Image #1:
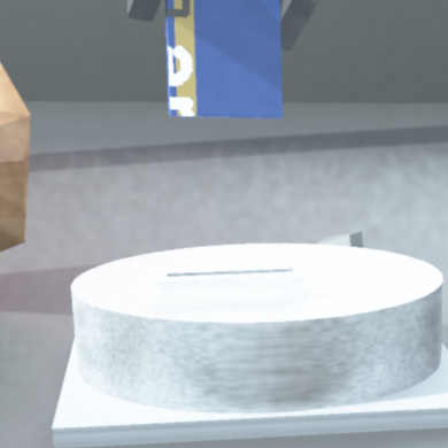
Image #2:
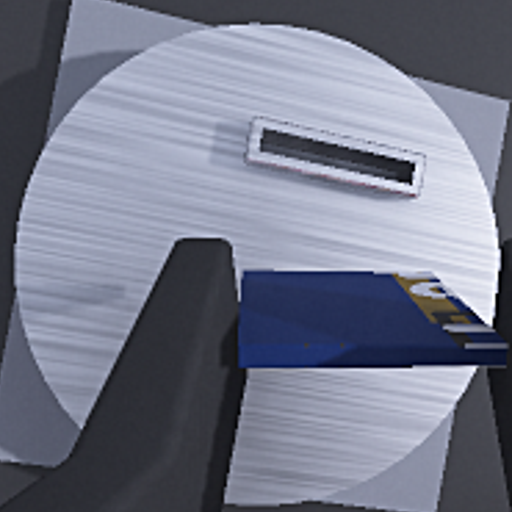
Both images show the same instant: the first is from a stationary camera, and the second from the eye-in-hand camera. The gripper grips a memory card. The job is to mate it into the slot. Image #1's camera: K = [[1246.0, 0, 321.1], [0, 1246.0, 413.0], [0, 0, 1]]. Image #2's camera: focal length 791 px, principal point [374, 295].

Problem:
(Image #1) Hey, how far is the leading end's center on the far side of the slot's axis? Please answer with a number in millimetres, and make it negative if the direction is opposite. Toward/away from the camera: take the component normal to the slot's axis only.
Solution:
+20.6
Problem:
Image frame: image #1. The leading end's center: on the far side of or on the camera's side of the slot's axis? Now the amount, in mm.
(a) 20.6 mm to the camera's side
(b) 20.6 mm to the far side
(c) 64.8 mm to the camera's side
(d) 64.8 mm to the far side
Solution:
b
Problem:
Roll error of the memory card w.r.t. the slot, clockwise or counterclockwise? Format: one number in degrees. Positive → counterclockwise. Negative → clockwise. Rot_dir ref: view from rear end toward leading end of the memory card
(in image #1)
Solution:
+10
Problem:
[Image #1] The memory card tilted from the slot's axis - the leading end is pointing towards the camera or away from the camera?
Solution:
towards
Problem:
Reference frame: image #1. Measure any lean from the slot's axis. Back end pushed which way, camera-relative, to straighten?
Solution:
Toward the camera.
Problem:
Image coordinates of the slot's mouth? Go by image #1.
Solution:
[230, 272]
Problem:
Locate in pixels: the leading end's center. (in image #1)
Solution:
[226, 117]
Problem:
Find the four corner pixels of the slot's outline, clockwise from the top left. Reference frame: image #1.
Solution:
[166, 273], [293, 268], [294, 272], [166, 277]
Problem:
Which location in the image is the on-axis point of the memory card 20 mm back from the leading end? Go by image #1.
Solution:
[223, 19]
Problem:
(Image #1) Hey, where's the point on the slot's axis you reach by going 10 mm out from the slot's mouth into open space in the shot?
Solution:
[228, 223]
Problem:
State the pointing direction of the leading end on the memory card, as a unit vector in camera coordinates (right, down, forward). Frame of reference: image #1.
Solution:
[0.02, 1.00, 0.09]
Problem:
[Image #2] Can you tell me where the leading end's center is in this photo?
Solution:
[338, 279]
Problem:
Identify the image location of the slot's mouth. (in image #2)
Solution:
[339, 157]
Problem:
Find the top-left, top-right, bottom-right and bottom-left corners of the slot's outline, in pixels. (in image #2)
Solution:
[262, 127], [416, 162], [411, 185], [258, 151]
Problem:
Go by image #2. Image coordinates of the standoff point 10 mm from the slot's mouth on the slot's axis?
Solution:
[350, 146]
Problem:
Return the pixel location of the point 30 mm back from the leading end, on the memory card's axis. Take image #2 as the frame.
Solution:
[373, 350]
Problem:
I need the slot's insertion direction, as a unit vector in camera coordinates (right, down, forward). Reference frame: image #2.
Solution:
[-0.21, -0.02, 0.98]
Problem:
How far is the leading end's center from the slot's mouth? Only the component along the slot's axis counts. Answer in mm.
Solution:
28.8 mm
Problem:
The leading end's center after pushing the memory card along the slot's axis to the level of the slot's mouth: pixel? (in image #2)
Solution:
[308, 279]
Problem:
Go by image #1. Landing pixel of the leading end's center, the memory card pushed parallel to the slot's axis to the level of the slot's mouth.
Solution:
[231, 253]
